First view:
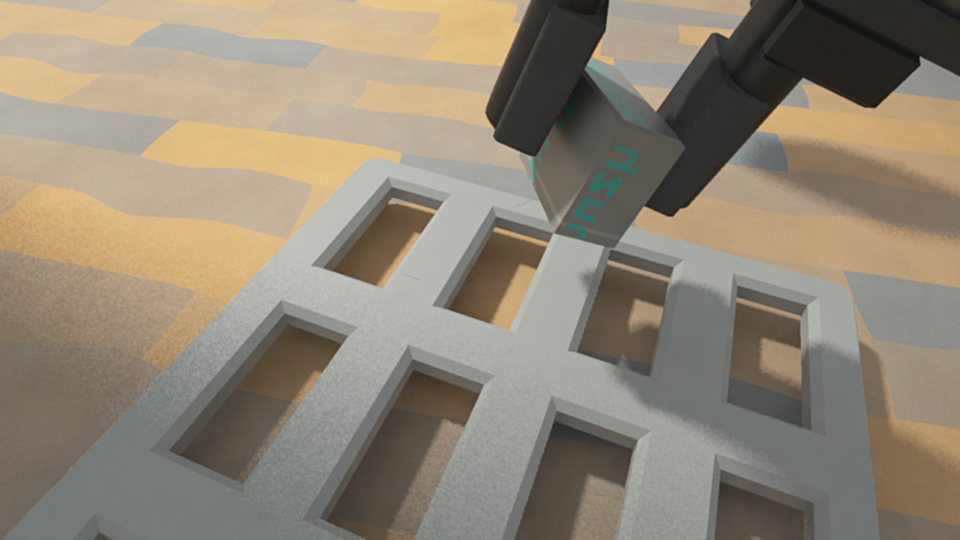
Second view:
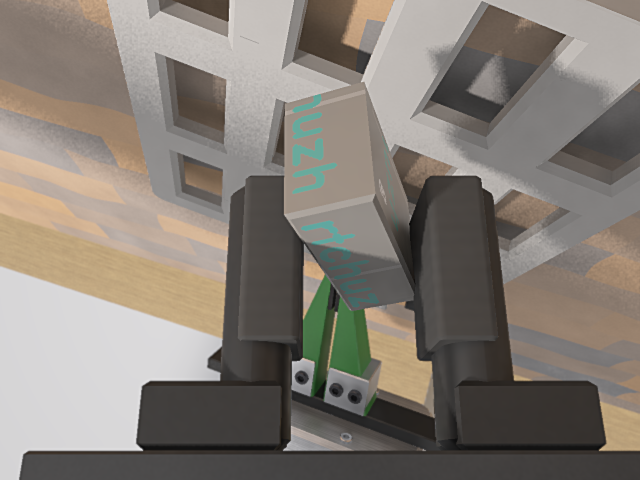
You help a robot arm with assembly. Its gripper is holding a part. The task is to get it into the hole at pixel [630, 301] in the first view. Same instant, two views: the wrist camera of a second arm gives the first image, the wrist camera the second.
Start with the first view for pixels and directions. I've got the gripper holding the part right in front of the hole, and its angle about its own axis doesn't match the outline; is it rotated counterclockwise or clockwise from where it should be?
It's rotated 30.9° counterclockwise from where it should be.
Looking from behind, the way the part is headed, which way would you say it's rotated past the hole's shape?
Counterclockwise.
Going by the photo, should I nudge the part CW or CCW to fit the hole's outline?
Nudge it 30.9° CW.
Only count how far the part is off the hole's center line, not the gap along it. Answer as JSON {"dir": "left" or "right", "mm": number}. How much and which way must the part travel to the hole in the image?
{"dir": "right", "mm": 23.3}
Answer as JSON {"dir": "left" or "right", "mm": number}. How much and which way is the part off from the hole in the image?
{"dir": "left", "mm": 23.3}
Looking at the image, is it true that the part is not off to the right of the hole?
Yes
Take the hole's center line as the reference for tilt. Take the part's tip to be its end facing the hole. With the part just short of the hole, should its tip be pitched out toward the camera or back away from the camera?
Back away from the camera
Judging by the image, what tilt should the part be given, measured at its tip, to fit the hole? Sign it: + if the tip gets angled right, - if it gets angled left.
17.5°
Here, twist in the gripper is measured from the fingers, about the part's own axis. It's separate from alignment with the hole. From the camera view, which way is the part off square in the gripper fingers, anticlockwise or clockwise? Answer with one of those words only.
anticlockwise
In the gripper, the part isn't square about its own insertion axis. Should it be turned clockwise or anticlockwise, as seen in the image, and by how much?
clockwise, 19.0°
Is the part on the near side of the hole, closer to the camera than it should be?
No
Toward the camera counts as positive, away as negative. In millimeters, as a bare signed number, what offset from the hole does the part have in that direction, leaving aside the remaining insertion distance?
-0.8
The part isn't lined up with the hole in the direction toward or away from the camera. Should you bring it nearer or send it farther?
Nearer
